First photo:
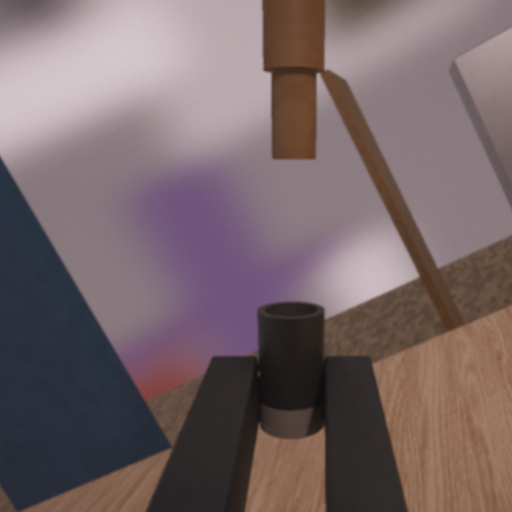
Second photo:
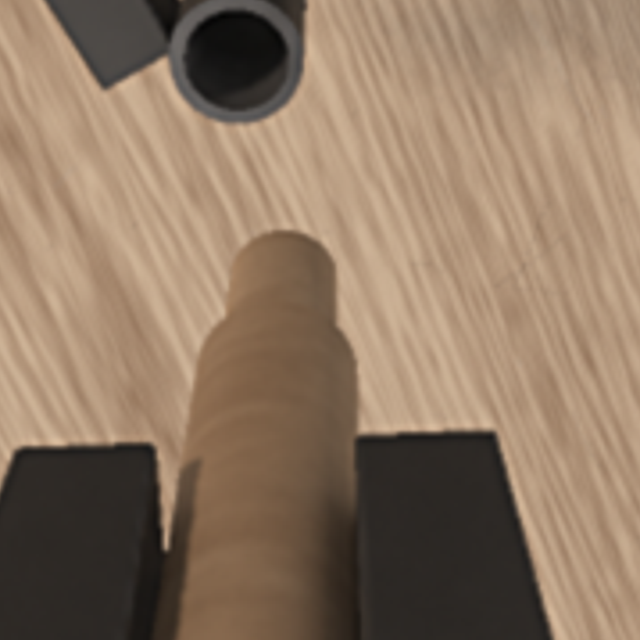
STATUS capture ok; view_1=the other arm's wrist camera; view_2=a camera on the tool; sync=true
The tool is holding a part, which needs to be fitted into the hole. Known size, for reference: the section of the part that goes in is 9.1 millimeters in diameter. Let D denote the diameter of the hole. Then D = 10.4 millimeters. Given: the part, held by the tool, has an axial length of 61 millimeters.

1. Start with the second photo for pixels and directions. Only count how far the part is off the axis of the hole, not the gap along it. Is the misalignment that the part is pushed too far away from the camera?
Yes
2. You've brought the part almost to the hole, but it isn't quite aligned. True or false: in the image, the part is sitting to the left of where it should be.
False
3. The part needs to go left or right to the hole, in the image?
Left
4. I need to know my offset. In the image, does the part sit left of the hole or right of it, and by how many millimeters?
Right of it, 6.2 mm
